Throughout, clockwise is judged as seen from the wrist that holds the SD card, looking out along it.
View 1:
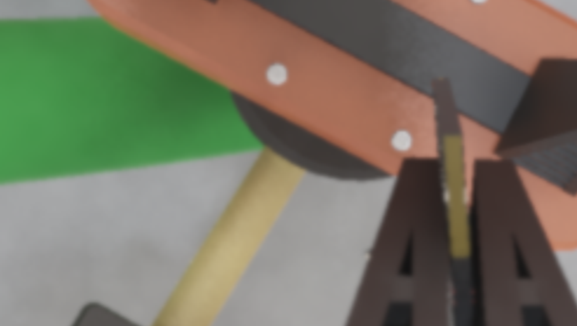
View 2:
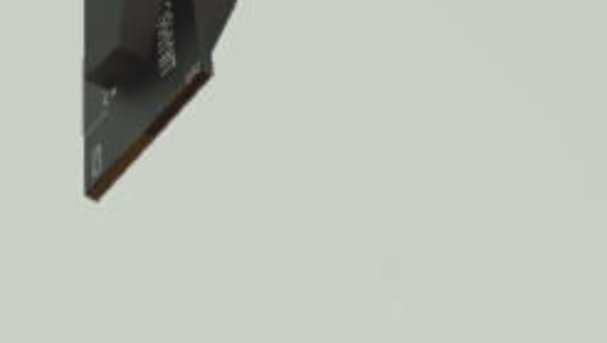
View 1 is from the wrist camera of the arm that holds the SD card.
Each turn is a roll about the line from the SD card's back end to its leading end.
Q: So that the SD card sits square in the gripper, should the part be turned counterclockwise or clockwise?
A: Clockwise
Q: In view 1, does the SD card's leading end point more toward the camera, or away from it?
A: Away
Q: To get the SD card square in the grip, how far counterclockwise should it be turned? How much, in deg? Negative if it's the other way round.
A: -6
